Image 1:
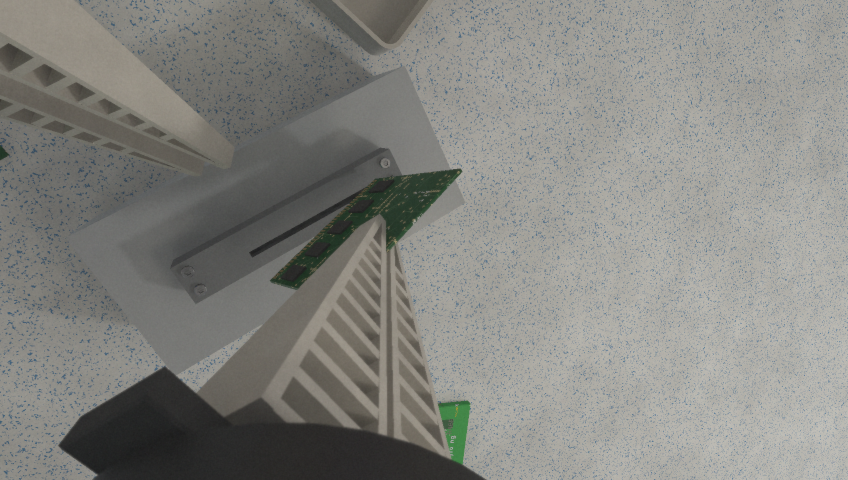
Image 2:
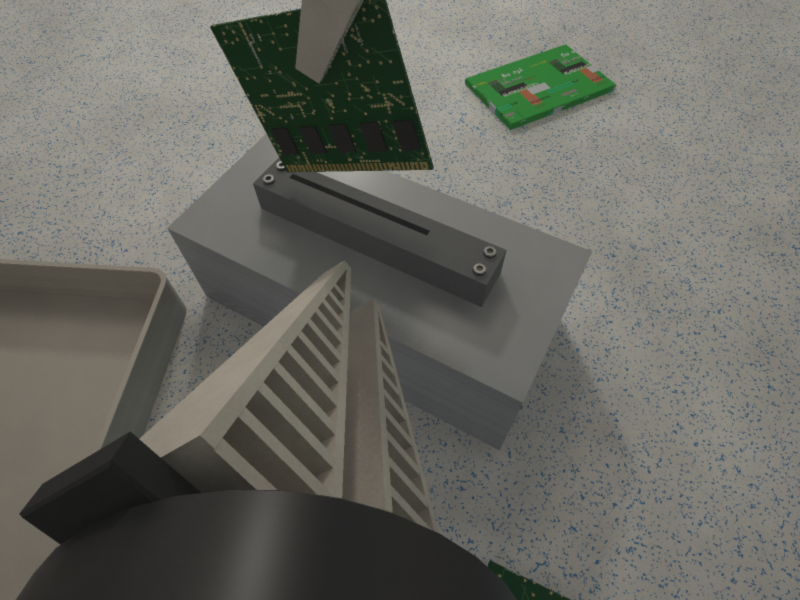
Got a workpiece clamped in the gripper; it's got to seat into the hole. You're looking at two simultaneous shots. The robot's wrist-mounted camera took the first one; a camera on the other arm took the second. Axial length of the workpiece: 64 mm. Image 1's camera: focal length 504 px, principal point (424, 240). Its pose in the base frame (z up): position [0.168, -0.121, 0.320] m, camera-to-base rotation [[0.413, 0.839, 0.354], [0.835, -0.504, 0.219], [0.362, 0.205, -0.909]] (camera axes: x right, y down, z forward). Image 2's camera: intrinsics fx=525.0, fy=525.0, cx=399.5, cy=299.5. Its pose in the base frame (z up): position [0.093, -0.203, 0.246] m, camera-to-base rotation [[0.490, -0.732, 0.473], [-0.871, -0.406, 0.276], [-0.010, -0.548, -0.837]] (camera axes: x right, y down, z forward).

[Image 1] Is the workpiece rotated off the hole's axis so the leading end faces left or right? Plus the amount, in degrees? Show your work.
Leading end at (326, 227)
50 mm back along its center line: (384, 229)
If it were straight, that would be at (351, 252)
The difference has a component of 35.5 px right
At about 2.6 px/mm, that's 35.5 / 2.6 = 13.7 mm
Its tail end leans asin(13.7 / 50) = 16° that way, so its leading end points left
=> 16 degrees left
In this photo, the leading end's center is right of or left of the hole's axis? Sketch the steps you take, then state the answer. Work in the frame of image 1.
Leading end at (326, 227), hole at (317, 217)
Gap along the axis ≈ 17.4 mm
Pushed straight in, it lands at (319, 221)
Its miss has a component of 2.6 px right
Scale that way ≈ 2.06 px/mm
Offset = 2.6 / 2.06 = 1.3 mm
=> right
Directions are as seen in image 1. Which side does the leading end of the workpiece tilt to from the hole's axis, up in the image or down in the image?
down
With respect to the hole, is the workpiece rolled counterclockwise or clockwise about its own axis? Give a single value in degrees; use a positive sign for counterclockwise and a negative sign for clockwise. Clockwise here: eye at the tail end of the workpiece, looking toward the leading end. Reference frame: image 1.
10
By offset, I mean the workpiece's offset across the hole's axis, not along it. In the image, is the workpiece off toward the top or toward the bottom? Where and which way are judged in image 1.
Bottom
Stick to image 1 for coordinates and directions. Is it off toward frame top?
No
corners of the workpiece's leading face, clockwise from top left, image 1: (271, 278), (372, 180), (374, 183), (274, 280)
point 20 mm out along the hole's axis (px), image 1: (324, 225)
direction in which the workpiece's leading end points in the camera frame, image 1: [-0.60, -0.03, 0.80]
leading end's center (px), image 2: (355, 170)
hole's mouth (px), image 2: (356, 203)
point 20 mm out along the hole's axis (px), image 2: (353, 169)
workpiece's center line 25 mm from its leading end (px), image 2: (333, 116)
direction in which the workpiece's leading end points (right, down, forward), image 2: [0.28, 0.64, 0.71]
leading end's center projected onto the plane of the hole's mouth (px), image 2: (358, 199)
